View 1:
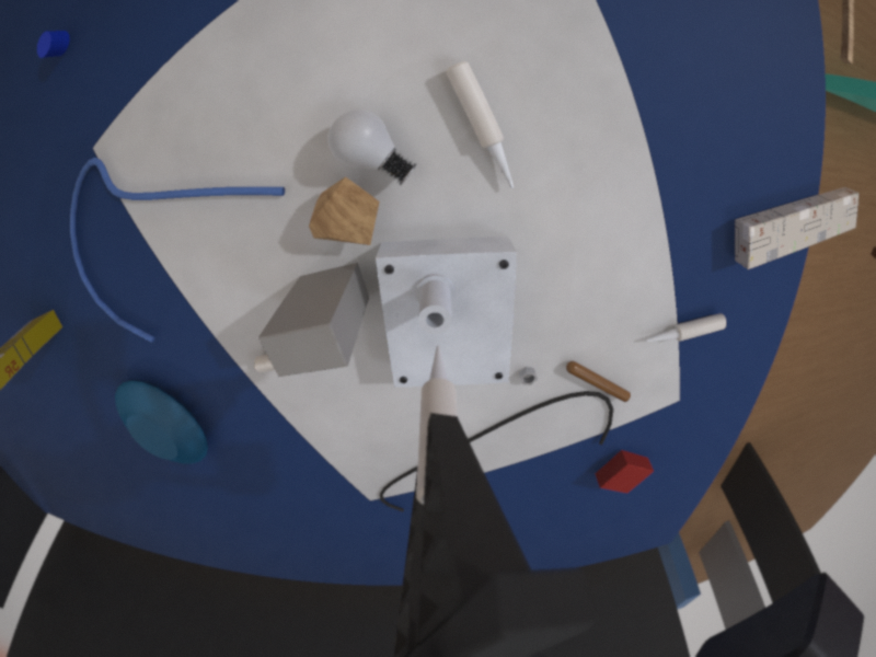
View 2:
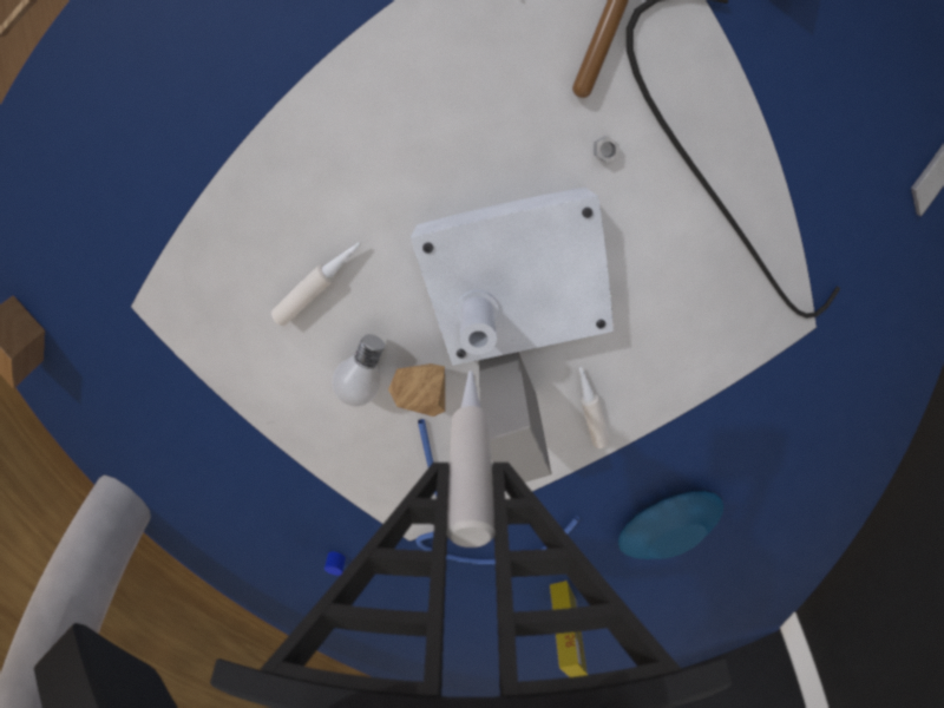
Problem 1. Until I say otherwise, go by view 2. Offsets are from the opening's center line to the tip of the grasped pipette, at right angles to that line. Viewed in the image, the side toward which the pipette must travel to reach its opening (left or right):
Right

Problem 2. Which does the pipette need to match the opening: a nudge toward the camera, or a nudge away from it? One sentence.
It needs a nudge away from the camera.

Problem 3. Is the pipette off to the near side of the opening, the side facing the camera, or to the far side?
near
